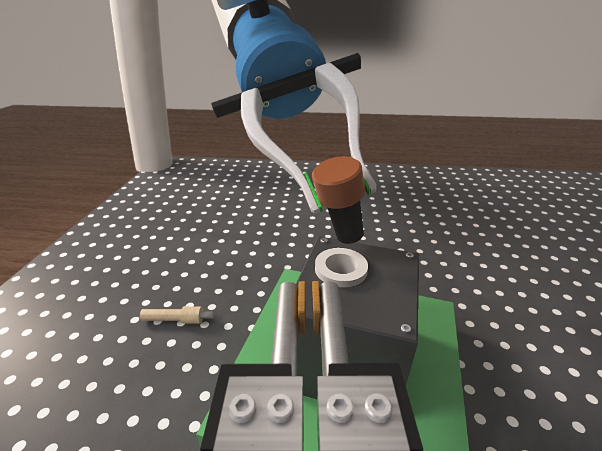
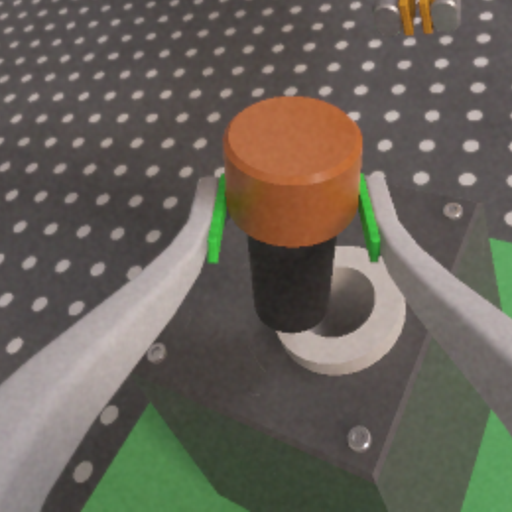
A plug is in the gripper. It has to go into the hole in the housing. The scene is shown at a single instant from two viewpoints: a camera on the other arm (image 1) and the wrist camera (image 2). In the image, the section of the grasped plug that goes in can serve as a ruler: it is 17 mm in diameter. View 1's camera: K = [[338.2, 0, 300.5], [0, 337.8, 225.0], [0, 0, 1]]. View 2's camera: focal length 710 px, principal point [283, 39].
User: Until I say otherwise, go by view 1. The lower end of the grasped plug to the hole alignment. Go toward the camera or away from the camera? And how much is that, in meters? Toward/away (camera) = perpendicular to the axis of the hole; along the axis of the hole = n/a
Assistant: 0.010 m toward
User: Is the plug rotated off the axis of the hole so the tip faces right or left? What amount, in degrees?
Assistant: 13 degrees right
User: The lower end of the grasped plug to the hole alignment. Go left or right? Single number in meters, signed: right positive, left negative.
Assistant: -0.003
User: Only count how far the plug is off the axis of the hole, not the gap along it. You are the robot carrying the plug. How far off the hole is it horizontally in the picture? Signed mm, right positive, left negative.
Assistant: +3 mm
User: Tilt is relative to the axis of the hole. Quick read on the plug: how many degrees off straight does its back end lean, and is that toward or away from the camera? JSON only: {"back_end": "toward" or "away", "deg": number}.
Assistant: {"back_end": "toward", "deg": 10}
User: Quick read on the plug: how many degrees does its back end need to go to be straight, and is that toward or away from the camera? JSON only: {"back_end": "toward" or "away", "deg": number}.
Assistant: {"back_end": "away", "deg": 10}
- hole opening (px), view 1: [341, 263]
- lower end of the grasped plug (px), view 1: [350, 234]
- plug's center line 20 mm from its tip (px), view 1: [343, 205]
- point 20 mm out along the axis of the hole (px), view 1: [344, 232]
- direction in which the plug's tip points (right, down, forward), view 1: [0.25, 0.74, 0.62]
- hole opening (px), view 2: [336, 300]
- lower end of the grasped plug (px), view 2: [291, 301]
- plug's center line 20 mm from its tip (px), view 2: [291, 228]
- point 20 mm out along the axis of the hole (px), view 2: [313, 242]
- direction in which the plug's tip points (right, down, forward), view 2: [0.00, 0.86, 0.51]
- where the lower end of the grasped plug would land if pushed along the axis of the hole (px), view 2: [308, 338]
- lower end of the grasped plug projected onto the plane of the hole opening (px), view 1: [348, 253]
